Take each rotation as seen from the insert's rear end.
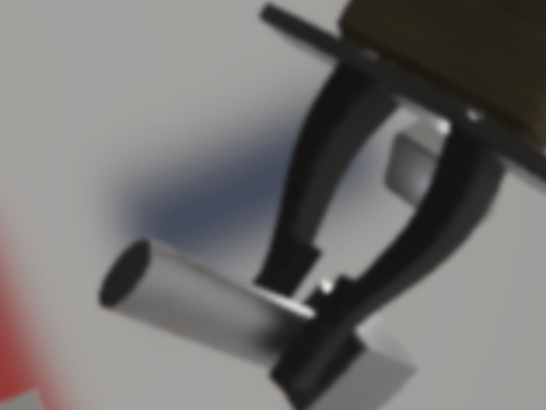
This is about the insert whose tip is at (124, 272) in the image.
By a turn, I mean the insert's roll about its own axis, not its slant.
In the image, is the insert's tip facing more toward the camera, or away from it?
Toward
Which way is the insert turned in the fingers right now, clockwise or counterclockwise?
Counterclockwise
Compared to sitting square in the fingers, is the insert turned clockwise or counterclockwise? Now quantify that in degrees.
Counterclockwise, 9 deg
